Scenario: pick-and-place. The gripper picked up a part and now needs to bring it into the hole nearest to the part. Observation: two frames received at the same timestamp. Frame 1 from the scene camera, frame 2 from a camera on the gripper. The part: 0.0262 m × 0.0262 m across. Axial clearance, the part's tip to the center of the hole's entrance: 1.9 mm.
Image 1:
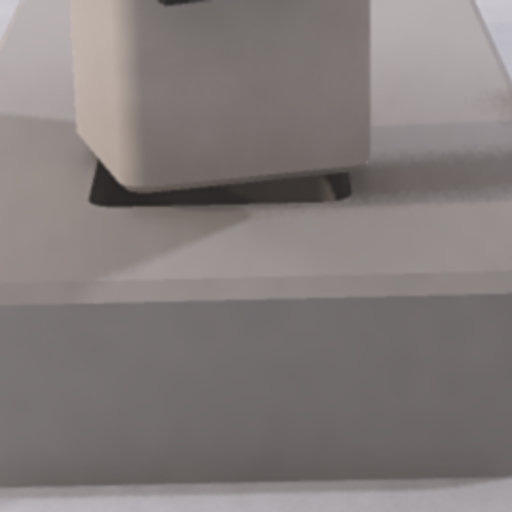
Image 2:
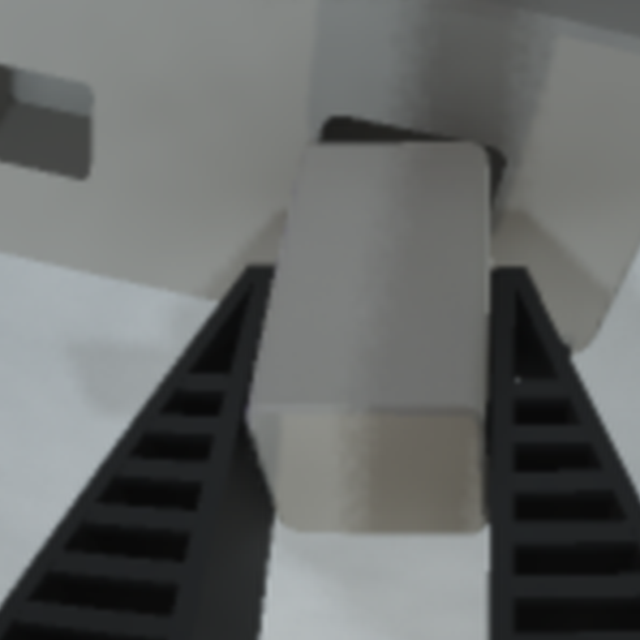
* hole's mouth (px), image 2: (399, 201)
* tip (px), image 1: (219, 151)
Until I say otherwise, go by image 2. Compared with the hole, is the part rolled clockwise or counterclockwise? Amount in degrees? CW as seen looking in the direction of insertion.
16 deg counterclockwise
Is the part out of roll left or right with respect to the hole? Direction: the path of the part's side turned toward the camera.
left
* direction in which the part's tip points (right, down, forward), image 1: [0.03, 0.92, 0.39]
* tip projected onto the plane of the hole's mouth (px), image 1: (220, 169)
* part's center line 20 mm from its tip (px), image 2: (388, 311)
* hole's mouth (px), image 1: (221, 168)
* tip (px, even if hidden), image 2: (399, 210)
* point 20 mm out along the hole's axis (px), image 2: (388, 300)
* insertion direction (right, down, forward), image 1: [0.03, 0.92, 0.39]
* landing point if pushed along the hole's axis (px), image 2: (400, 201)
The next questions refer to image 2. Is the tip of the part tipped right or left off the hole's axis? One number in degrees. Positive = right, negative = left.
0
